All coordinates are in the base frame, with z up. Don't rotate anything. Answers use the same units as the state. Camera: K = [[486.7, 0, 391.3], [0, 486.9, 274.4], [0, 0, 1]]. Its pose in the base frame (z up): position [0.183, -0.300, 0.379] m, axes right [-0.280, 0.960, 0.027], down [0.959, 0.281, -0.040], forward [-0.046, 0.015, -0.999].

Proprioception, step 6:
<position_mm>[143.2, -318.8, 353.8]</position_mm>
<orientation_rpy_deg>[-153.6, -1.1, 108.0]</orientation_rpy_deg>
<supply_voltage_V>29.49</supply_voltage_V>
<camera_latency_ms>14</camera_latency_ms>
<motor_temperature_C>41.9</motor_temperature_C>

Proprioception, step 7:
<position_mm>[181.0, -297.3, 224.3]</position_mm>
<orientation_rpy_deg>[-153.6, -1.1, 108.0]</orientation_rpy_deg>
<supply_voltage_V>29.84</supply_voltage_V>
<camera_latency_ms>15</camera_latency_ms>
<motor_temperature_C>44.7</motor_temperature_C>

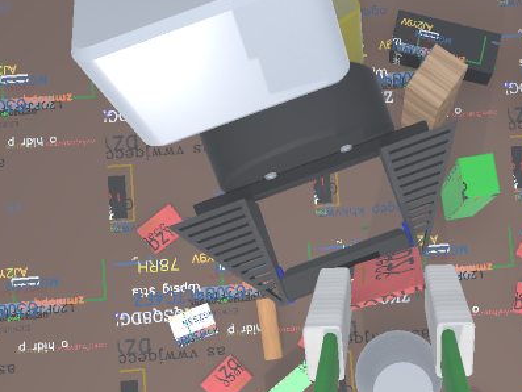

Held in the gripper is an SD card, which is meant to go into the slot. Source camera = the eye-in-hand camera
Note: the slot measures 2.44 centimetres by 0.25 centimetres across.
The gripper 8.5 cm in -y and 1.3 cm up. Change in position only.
[0.0, -85.0, 13.0]
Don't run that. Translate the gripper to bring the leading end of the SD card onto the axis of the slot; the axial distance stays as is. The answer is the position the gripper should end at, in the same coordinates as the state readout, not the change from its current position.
[191.1, -307.4, 223.3]
